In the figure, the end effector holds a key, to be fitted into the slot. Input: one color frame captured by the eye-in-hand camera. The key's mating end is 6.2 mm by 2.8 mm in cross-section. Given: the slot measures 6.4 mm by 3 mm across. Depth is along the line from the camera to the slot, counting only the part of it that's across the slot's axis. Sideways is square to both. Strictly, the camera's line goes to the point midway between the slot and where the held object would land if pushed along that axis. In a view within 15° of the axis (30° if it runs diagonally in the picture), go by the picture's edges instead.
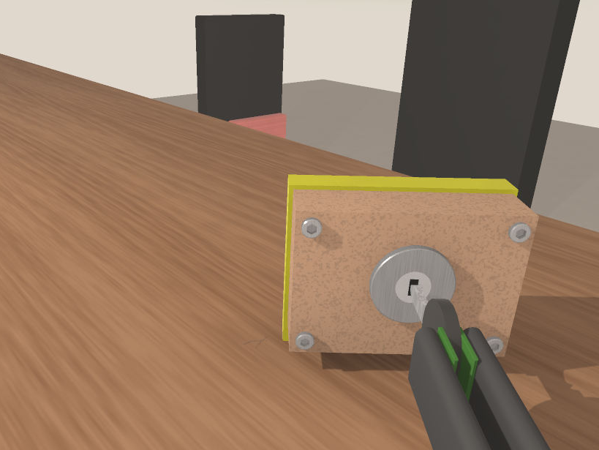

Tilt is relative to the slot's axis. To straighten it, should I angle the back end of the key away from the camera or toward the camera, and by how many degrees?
Toward the camera, 3 degrees

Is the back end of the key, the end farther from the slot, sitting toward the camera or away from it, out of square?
Away from it
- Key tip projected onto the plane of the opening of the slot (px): [413, 285]
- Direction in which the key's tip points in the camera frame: [0.00, -0.48, 0.88]
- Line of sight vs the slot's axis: 31°
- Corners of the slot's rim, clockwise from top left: [410, 279], [418, 279], [416, 295], [407, 295]
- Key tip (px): [414, 287]
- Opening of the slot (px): [413, 287]
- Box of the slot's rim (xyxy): [407, 279, 418, 295]

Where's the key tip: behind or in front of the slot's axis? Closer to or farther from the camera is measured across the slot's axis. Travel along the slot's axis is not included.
In front

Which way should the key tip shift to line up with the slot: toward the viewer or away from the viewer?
Away
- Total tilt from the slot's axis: 3°
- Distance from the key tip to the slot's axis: 0.09 cm
